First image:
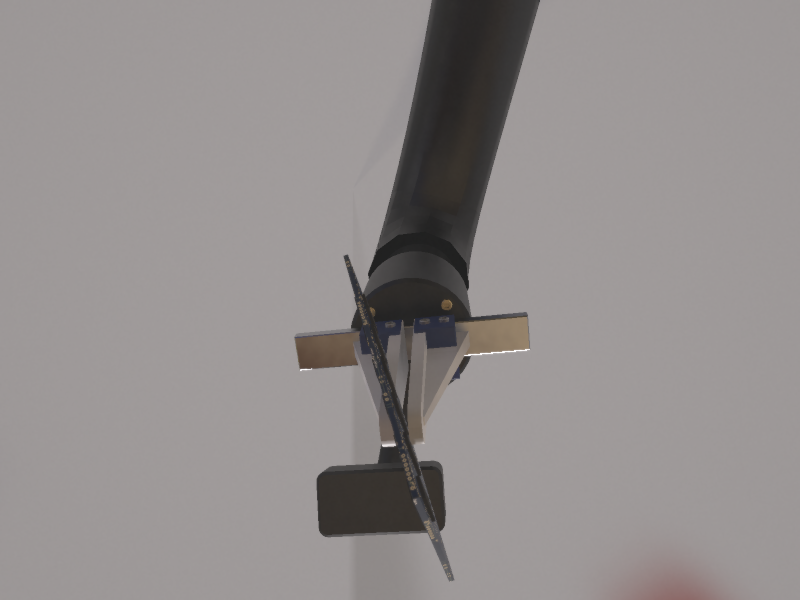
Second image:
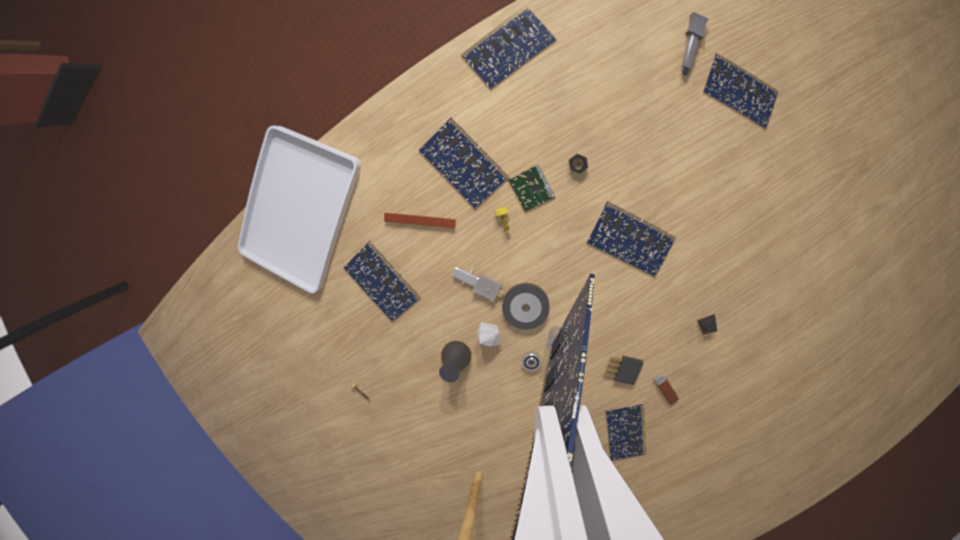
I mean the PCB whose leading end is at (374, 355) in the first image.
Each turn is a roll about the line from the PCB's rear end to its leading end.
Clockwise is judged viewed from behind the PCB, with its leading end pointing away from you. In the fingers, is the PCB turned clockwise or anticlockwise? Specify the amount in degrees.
clockwise, 13°
